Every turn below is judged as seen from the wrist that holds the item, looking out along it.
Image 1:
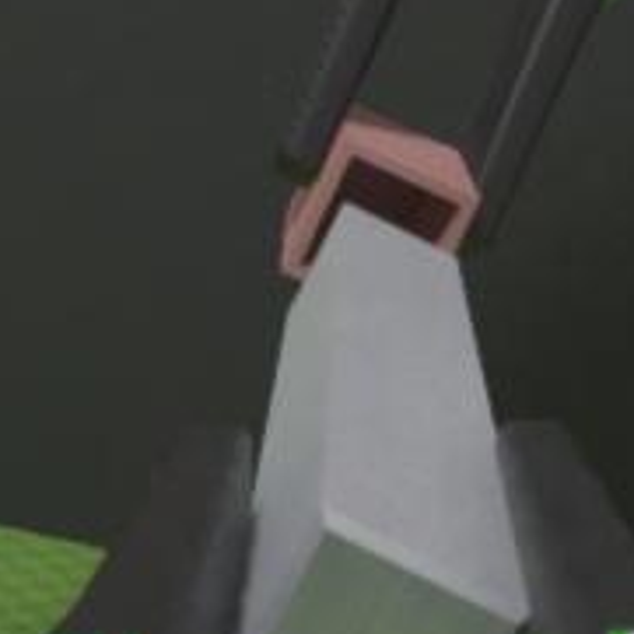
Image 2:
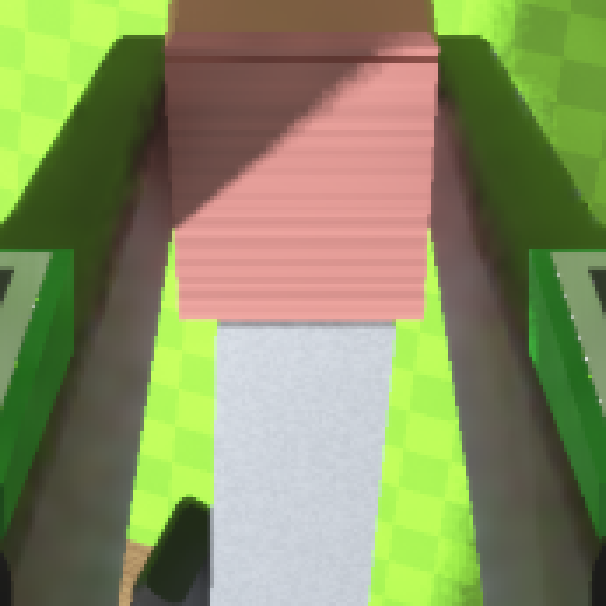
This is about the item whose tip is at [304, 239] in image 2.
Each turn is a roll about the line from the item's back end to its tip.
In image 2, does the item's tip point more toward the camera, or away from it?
toward
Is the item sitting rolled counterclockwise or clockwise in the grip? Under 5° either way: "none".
clockwise
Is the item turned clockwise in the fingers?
yes
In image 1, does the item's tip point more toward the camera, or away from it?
away
